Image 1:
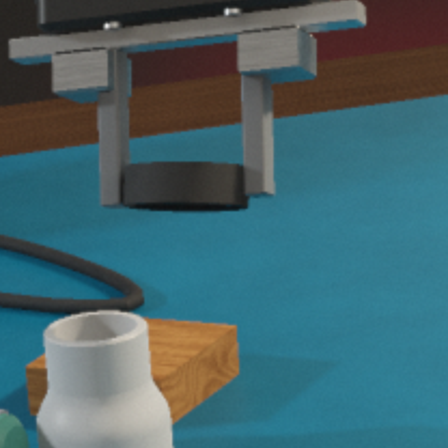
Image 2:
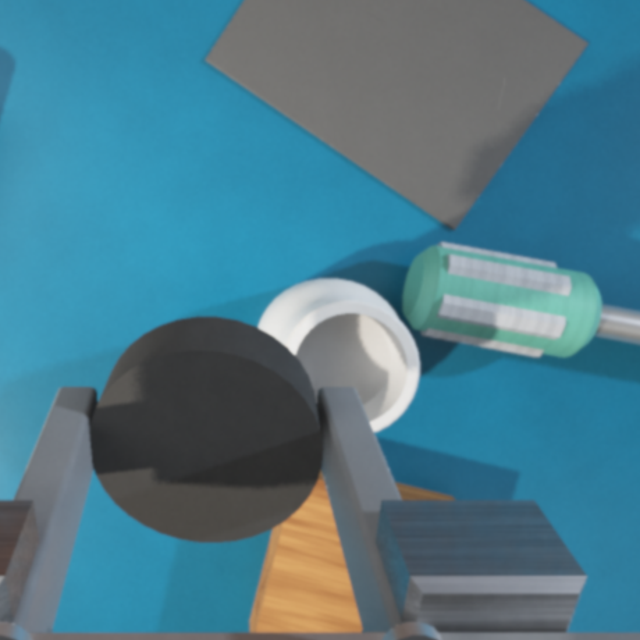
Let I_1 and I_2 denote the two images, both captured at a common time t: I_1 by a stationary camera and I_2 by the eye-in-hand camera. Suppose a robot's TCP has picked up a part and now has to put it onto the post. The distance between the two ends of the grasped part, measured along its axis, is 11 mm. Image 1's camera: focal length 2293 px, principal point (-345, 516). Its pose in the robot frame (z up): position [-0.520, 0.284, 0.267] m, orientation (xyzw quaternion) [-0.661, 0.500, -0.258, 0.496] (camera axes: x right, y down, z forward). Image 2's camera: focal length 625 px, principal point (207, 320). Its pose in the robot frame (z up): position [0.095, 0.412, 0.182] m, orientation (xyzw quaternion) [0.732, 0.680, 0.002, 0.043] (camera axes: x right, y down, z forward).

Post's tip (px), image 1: (94, 327)
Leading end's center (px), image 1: (185, 207)
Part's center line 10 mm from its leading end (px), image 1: (187, 172)
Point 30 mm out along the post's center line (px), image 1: (86, 229)
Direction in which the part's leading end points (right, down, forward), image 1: [-0.03, 1.00, 0.07]
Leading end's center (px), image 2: (209, 411)
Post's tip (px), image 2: (350, 369)
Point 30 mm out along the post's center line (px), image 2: (380, 394)
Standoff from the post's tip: 3.53 cm
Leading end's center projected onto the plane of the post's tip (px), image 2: (217, 378)
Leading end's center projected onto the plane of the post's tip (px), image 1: (194, 325)
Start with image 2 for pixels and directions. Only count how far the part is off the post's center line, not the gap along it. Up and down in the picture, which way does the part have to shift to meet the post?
Up
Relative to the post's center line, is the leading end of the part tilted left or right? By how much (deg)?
1° right
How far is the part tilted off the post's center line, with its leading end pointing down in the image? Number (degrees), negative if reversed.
-21
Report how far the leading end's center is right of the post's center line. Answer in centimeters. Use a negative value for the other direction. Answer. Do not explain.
-2.89
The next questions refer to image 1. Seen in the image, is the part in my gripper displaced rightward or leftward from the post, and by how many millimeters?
Rightward, 28.3 mm
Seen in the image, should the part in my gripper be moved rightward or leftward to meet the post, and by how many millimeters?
Leftward, 28.3 mm
